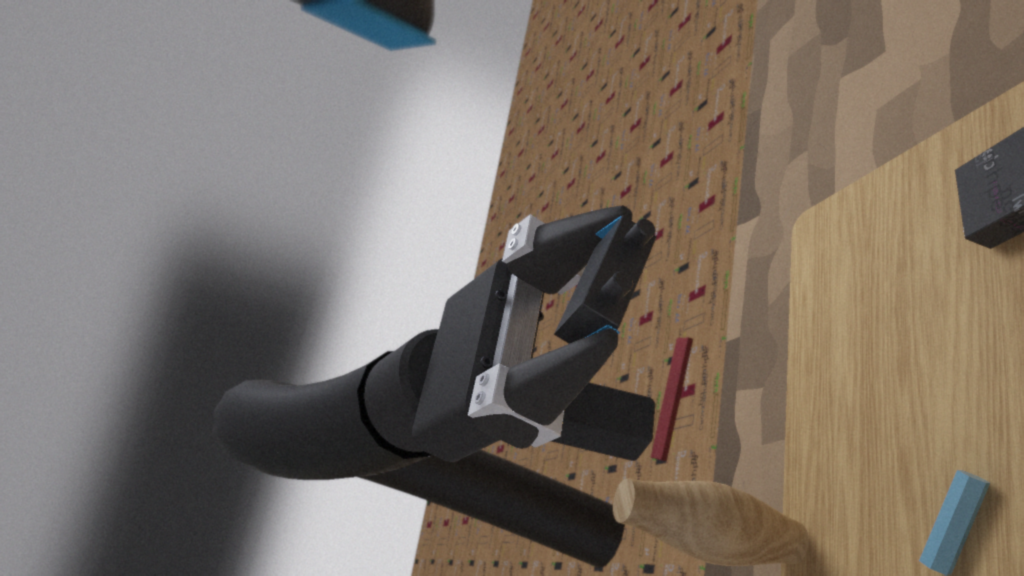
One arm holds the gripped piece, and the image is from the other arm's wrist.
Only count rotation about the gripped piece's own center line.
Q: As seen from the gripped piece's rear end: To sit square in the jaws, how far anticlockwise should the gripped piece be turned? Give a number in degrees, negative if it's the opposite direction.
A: -14

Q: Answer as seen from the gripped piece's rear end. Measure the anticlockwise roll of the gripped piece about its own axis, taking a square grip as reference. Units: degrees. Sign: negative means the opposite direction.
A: 14

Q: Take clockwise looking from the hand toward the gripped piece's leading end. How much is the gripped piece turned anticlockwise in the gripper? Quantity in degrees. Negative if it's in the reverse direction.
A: 14
